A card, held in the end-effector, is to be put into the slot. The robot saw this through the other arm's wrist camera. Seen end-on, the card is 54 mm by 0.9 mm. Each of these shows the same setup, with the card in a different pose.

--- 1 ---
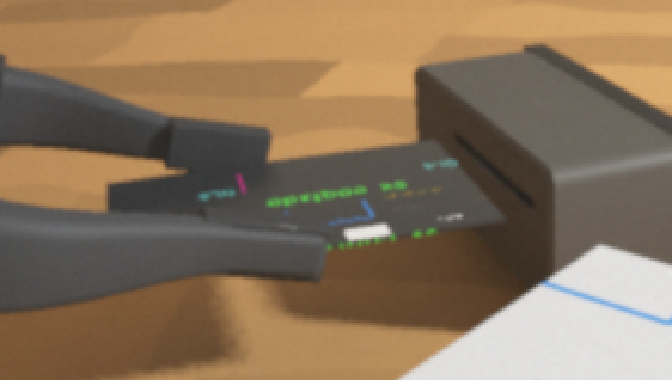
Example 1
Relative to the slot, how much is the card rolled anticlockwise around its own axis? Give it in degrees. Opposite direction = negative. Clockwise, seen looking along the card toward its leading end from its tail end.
0.0
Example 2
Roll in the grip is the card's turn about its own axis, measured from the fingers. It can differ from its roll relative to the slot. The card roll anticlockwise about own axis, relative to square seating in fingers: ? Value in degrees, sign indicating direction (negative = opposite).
0.0
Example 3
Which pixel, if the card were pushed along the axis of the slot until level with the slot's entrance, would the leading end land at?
[525, 166]
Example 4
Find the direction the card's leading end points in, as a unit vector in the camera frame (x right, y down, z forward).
[0.92, -0.14, 0.37]

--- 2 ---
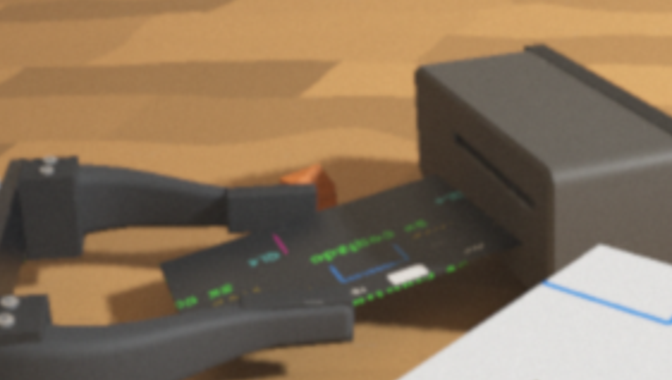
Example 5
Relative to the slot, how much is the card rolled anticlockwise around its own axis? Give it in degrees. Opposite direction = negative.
0.0
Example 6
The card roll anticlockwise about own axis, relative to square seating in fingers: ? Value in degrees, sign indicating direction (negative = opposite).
-0.3
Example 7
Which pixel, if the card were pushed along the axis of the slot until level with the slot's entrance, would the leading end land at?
[485, 204]
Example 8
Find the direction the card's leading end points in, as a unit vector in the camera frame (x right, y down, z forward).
[0.86, -0.30, 0.41]

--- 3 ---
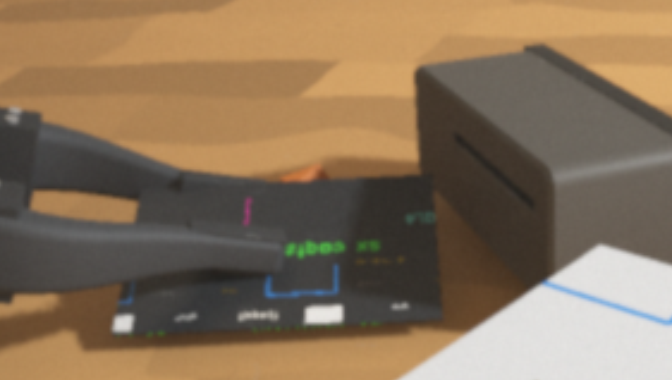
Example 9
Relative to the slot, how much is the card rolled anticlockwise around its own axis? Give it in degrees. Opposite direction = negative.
-20.7
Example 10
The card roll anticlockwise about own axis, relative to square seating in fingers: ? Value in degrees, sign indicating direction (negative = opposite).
-20.9
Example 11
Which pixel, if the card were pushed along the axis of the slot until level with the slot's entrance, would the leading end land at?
[492, 231]
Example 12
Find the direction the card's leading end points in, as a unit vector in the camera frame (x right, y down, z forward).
[0.99, -0.05, 0.14]

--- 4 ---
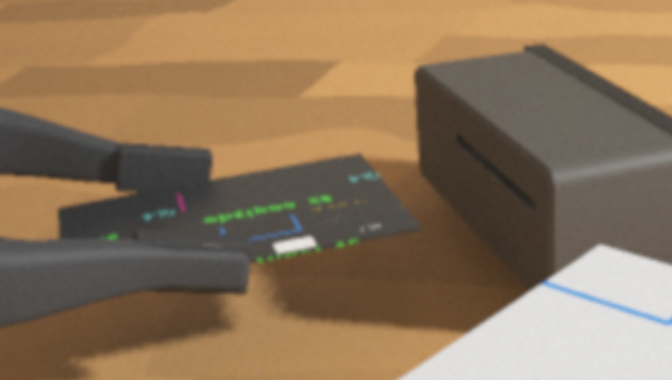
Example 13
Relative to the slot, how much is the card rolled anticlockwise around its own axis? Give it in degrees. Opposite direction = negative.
0.0
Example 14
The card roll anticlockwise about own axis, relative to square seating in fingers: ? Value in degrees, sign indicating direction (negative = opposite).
0.0
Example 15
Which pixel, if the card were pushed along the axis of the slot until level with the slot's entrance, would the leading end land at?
[490, 169]
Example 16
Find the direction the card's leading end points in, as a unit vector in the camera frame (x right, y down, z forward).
[0.90, -0.18, 0.40]

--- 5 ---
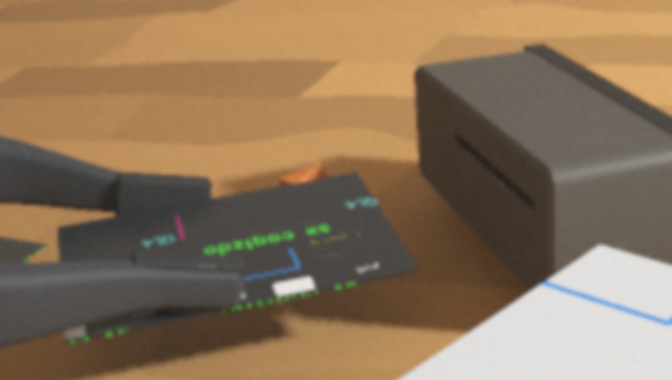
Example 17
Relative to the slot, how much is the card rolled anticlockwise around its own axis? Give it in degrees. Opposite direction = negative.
-6.0
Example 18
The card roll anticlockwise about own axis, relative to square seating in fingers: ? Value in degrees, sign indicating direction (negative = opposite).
-6.0
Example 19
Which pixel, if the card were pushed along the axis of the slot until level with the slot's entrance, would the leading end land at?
[491, 197]
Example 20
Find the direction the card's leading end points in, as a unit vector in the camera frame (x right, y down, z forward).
[0.90, -0.18, 0.40]

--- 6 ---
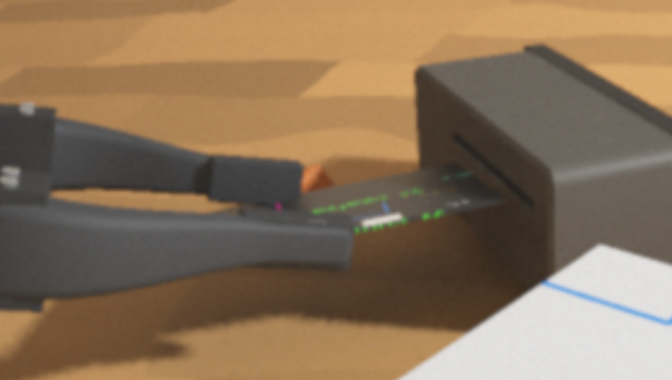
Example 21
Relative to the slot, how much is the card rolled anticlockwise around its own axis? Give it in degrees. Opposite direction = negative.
11.6
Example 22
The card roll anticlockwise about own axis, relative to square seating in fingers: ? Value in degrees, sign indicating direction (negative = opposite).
5.6
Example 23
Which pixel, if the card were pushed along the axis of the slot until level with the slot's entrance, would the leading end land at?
[494, 177]
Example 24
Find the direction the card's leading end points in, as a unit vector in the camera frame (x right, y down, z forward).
[0.94, -0.20, 0.29]

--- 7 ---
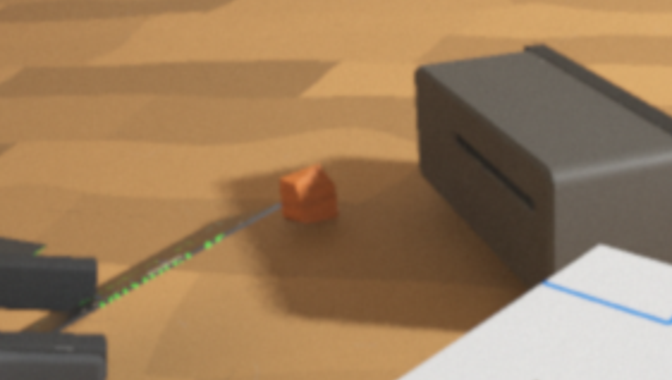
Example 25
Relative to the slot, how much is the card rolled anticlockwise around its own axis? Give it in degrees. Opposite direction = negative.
23.1
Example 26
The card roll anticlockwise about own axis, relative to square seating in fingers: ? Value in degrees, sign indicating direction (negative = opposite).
21.3
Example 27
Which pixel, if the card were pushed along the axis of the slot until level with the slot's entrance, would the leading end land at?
[487, 170]
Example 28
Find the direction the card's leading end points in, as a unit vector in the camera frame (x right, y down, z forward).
[0.69, -0.45, 0.57]

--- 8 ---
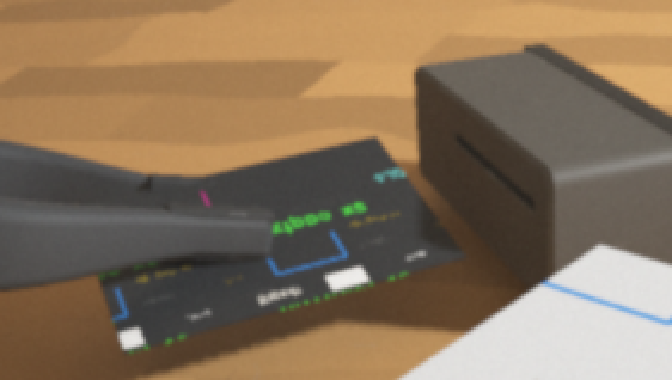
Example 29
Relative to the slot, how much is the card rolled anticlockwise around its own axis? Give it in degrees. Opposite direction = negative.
-16.8
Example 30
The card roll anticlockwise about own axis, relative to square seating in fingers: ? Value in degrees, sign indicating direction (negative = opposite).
-23.1
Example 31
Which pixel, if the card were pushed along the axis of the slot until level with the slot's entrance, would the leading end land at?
[490, 179]
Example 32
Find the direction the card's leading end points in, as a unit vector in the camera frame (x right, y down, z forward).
[0.84, -0.23, 0.50]
